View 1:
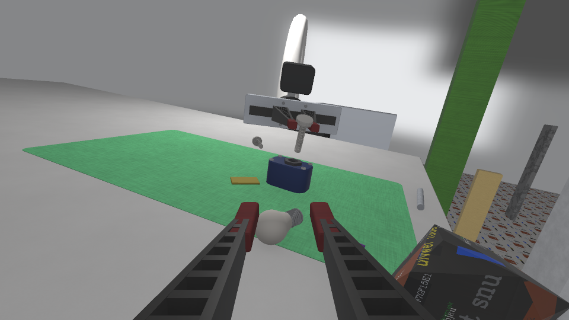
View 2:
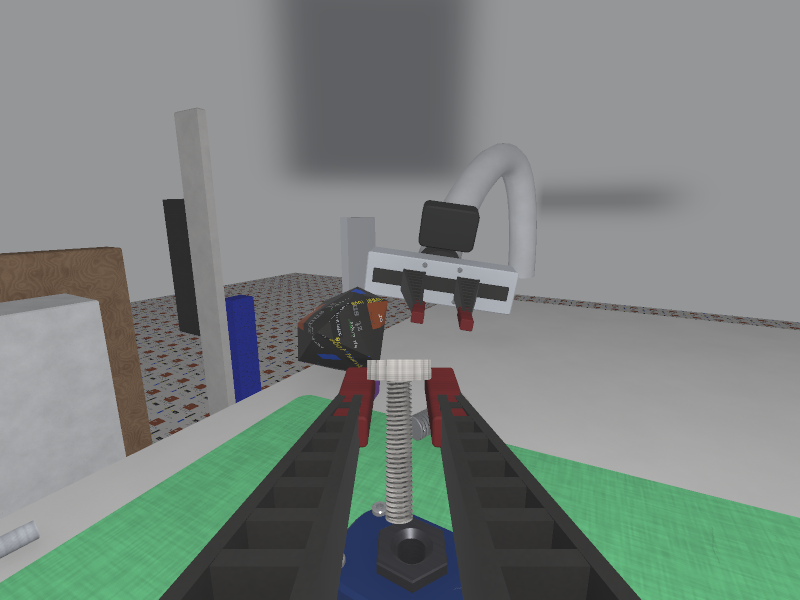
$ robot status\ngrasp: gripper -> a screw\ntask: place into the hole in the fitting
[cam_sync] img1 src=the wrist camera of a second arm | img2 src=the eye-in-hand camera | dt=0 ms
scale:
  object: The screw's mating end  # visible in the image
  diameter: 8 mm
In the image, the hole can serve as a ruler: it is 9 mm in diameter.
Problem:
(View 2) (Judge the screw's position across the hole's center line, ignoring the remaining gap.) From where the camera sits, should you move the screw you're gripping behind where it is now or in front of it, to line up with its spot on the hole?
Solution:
Behind
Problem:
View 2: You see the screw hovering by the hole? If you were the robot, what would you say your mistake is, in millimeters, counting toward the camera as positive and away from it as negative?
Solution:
+3 mm
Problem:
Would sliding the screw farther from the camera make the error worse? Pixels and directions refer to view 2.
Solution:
No
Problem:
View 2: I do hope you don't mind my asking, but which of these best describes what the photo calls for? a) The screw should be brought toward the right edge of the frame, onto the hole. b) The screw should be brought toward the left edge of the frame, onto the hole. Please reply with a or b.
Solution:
a
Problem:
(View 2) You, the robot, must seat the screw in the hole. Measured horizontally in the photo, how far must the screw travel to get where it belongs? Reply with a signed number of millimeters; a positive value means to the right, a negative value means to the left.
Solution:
+4 mm
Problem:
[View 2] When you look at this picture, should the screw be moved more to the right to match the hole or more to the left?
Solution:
right
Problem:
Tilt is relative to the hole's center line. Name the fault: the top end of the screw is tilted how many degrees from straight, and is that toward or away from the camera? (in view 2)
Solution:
22 degrees away from the camera
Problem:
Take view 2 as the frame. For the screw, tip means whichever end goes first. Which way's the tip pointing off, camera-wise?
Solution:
Toward the camera.
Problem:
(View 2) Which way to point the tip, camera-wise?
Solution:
Away from the camera.
